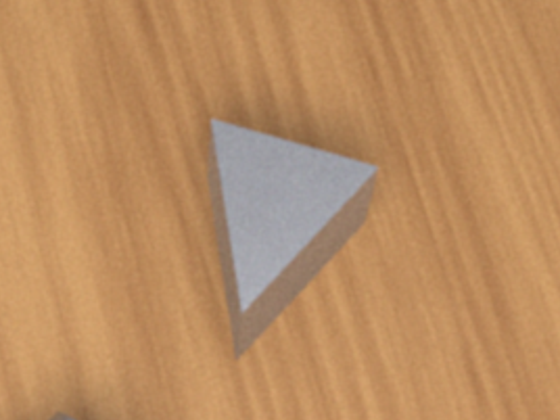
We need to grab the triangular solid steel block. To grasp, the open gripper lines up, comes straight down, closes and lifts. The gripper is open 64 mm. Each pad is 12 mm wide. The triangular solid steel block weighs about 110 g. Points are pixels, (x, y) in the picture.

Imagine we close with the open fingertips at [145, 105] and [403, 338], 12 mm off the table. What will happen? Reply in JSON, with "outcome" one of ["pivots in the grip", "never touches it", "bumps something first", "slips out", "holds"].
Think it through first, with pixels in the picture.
Way in: clear.
The fingers overlap it by 16 mm from their tips.
Width at the pads: 27 mm
Once gripped, the pads press on it head-on.
Weight: about 110 g
Center of mass: [273, 226], 5 mm horizontally from the middle of where it's gripped
The pads can hold that.
Answer: {"outcome": "holds"}
